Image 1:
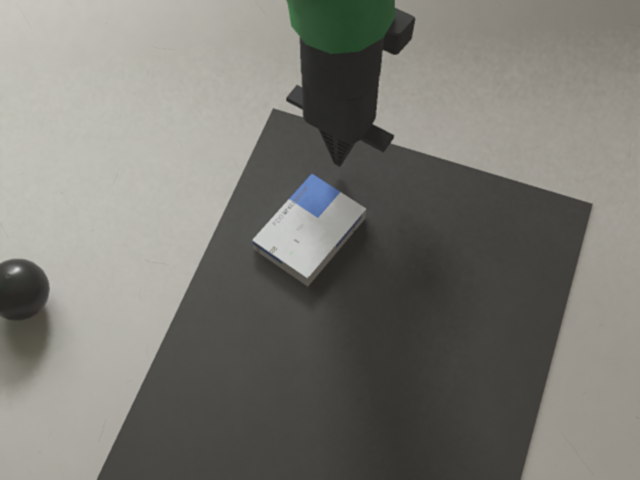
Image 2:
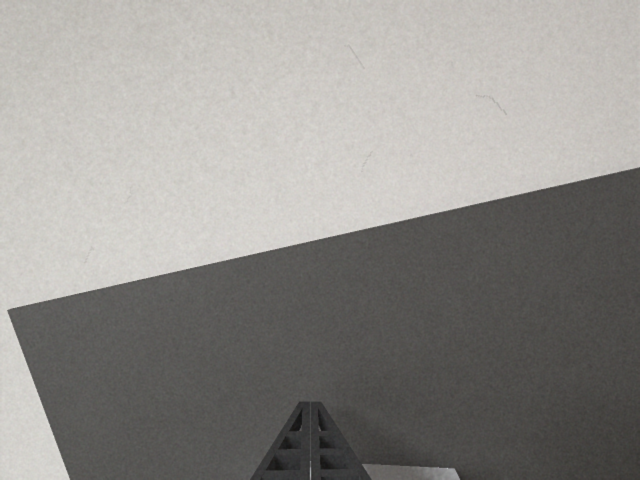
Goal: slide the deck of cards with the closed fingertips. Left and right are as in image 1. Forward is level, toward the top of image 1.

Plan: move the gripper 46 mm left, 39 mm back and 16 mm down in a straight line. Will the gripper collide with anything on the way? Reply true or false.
true
